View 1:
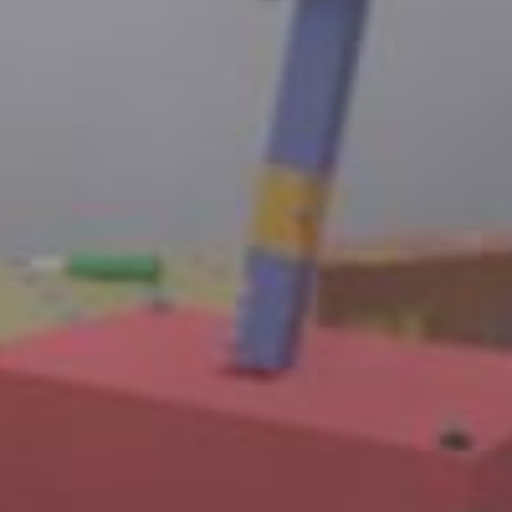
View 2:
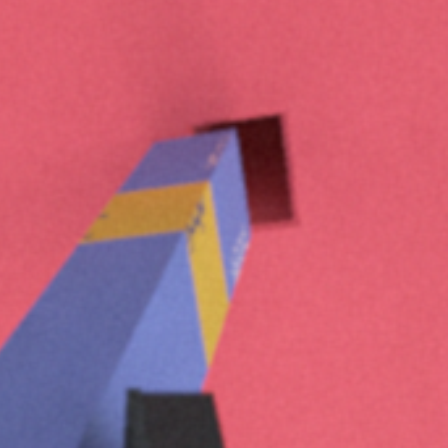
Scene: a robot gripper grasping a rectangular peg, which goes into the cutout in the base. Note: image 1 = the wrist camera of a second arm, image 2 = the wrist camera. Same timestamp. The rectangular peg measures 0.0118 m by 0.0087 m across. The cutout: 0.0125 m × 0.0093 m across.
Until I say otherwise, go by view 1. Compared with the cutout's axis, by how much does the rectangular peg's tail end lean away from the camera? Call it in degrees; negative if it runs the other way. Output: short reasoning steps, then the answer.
If it were straight, the rectangular peg would be seen about 77° from end-on
It's seen about 77° from end-on
Its tail end leans 77 - 77 = 0°
Final answer: 0
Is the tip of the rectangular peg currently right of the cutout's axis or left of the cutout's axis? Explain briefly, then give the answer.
Tip at (260, 361), cutout at (250, 372)
Gap along the axis ≈ 1.4 mm
Pushed straight in, it lands at (260, 368)
Its miss has a component of 10.0 px right
Scale that way ≈ 4.87 px/mm
Offset = 10.0 / 4.87 = 2.1 mm
Final answer: Right
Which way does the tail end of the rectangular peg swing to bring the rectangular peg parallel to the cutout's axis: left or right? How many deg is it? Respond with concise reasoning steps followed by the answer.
Tip at (260, 361)
50 mm back along its center line: (308, 124)
If it were straight, that would be at (264, 120)
The difference has a component of 43.9 px right
At about 4.96 px/mm, that's 43.9 / 4.96 = 8.9 mm
Its tail end leans asin(8.9 / 50) = 10° that way, so its tip points left
Final answer: 10° left
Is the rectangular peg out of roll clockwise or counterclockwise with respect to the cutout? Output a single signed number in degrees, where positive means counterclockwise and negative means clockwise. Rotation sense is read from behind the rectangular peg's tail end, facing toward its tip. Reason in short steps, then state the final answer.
Across its tip, its midline runs from (236, 353) to (285, 369)
Matched to the cutout, that would run from (236, 353) to (284, 370)
So it's rolled about 1° counterclockwise
Final answer: 1
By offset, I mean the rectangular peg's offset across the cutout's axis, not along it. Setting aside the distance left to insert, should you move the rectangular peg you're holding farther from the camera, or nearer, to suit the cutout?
Nearer
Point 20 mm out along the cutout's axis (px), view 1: (251, 275)
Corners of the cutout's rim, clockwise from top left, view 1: (212, 372), (236, 363), (288, 372), (264, 381)
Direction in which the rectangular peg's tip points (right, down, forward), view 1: [-0.18, 0.97, 0.13]
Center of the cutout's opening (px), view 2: (243, 175)
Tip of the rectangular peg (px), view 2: (202, 188)
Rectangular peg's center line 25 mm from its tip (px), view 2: (170, 252)
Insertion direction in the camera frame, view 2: [0.20, -0.45, 0.87]
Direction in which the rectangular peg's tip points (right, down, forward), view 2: [0.32, -0.31, 0.90]
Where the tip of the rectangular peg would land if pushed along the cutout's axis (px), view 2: (203, 183)
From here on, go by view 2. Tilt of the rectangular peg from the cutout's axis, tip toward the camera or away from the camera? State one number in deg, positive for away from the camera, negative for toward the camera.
8
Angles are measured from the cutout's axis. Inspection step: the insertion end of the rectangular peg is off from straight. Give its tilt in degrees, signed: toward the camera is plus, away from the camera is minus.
-8°
